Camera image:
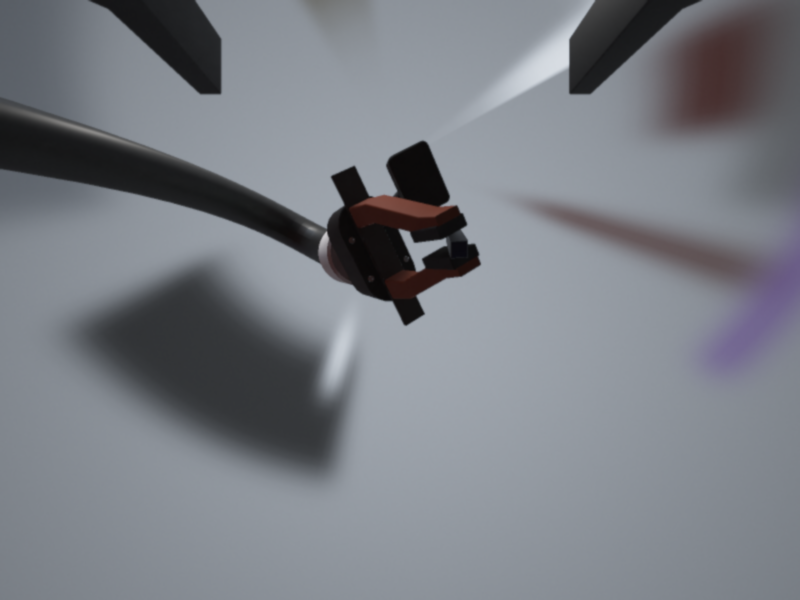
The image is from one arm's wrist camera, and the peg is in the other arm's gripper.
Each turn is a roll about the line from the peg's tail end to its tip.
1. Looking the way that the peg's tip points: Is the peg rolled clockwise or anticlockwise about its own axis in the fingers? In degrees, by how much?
21.0 deg anticlockwise
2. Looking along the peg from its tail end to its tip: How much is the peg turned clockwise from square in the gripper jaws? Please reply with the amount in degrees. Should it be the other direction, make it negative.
-21.0
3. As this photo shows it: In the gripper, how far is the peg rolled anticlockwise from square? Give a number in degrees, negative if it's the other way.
-21.0
